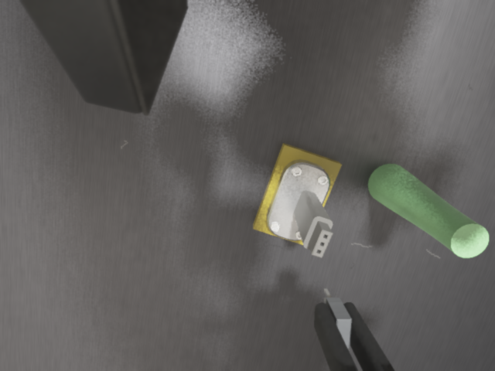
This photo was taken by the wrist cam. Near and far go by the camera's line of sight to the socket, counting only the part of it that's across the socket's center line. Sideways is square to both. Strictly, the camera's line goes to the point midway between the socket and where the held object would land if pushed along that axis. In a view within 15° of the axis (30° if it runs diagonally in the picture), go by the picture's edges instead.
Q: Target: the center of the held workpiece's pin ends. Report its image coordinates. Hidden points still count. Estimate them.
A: [325, 298]

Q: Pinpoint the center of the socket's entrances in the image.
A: [322, 244]

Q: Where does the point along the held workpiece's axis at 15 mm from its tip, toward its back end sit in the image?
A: [337, 323]

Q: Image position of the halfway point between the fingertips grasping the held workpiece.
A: [333, 314]

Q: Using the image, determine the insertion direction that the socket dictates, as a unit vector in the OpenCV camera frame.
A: [0.02, -0.28, 0.96]

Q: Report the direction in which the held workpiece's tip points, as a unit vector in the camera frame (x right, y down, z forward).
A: [-0.03, -0.21, 0.98]

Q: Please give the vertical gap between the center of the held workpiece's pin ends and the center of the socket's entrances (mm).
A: 16

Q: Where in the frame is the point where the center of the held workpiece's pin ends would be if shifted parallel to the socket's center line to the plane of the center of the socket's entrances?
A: [317, 275]

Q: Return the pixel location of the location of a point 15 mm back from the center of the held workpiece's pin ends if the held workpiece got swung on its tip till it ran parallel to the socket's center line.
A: [334, 326]

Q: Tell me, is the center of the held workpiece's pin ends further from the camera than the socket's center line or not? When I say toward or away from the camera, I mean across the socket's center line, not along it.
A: Yes

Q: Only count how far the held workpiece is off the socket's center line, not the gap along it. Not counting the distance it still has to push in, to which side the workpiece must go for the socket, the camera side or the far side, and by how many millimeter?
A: To the camera side, 12 mm.

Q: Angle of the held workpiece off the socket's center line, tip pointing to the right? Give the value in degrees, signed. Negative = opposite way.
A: -4.3

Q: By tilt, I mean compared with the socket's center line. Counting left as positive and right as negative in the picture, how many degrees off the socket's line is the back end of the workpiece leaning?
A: -4.3°

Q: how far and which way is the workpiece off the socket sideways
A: 6 mm left

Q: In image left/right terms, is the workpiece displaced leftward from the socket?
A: Yes

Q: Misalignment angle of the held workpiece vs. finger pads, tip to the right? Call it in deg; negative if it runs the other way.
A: 0.0

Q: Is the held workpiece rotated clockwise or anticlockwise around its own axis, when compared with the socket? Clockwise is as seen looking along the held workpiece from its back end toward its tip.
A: Anticlockwise

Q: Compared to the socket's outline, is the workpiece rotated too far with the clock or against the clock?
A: against
